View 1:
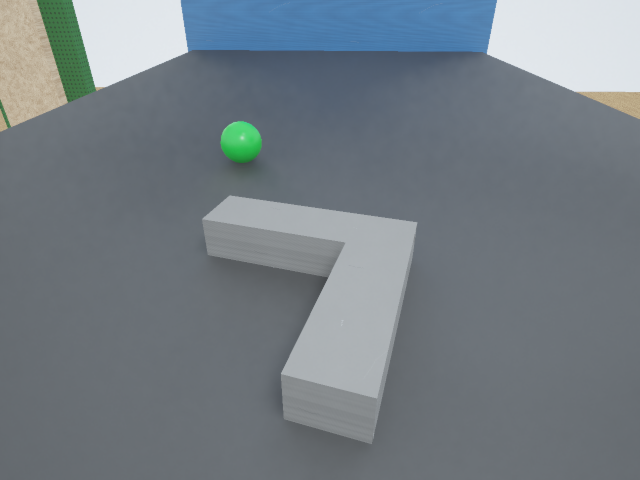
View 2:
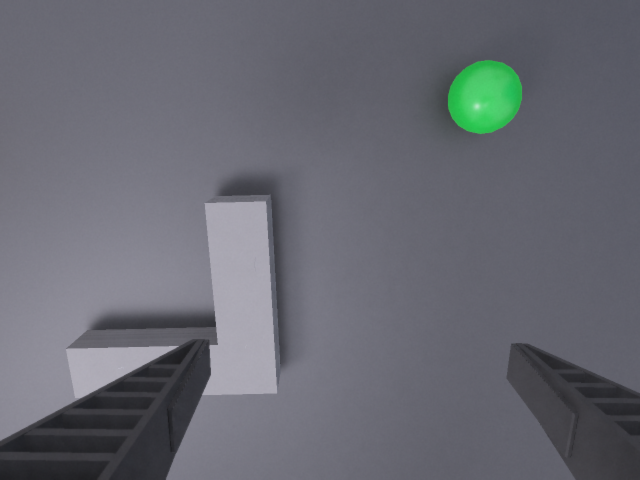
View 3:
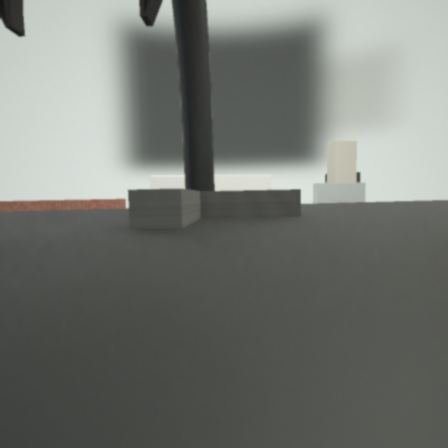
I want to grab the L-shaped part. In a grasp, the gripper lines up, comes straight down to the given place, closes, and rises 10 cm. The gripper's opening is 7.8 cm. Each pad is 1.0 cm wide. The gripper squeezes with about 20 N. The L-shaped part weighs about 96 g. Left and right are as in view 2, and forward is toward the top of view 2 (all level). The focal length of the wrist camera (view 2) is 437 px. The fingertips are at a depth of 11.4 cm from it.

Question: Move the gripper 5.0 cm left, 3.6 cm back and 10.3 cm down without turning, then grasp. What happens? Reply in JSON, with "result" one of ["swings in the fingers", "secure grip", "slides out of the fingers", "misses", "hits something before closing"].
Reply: {"result": "secure grip"}

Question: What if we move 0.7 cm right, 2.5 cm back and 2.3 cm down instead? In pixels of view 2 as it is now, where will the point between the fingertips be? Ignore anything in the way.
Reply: [373, 391]

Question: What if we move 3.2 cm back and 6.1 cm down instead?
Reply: [344, 352]

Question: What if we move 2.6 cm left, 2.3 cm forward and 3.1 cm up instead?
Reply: [232, 334]

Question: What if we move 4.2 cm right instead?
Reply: [521, 358]
